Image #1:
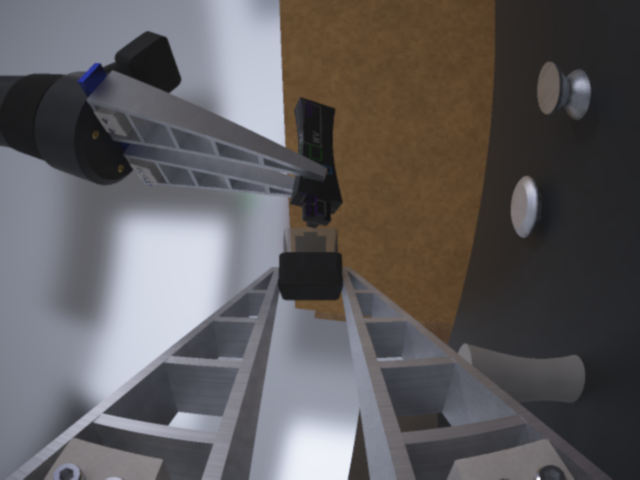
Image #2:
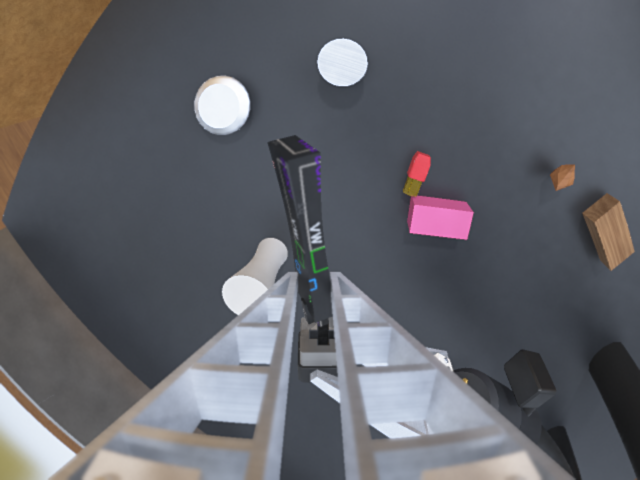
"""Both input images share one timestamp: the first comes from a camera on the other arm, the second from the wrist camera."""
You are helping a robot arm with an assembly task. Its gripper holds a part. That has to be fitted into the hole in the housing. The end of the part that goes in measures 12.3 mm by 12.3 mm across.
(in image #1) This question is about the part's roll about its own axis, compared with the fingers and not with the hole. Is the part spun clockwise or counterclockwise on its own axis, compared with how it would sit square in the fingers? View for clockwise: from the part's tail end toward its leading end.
counterclockwise
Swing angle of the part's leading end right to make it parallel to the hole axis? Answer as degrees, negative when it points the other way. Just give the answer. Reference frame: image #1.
0
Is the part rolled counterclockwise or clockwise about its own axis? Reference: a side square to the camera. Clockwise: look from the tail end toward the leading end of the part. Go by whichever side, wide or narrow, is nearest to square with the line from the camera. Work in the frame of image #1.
counterclockwise
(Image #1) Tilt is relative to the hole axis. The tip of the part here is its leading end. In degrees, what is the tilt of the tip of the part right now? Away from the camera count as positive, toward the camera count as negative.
-7°
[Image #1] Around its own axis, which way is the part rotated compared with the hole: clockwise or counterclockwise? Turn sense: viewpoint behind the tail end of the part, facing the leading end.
counterclockwise
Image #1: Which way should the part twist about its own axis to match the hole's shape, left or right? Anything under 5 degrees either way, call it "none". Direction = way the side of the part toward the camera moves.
left
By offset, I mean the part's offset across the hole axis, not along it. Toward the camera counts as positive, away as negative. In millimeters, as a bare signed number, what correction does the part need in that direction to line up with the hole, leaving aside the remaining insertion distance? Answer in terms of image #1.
2.0
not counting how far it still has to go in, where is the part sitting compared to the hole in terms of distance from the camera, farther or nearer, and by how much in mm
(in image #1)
farther, 2.0 mm
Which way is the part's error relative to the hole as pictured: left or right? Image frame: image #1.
Right
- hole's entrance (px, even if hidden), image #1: (310, 238)
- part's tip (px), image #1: (316, 221)
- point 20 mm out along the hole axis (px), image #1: (310, 198)
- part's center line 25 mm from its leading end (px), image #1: (315, 178)
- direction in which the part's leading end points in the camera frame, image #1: [0.00, 0.87, -0.49]
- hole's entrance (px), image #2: (323, 334)
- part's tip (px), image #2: (319, 316)
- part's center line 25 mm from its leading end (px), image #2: (312, 275)
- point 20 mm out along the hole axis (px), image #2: (324, 304)
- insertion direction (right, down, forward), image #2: [0.01, 0.81, 0.59]
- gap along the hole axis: 9.4 mm
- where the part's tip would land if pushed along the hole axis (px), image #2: (318, 329)
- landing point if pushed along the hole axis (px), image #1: (316, 240)
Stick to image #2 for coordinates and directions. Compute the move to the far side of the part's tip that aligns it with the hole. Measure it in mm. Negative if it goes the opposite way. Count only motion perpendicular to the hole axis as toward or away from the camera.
-2.5
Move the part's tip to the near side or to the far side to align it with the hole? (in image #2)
near side
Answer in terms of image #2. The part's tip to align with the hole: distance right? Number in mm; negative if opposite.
2.1
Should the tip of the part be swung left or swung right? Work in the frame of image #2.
It should be swung left.
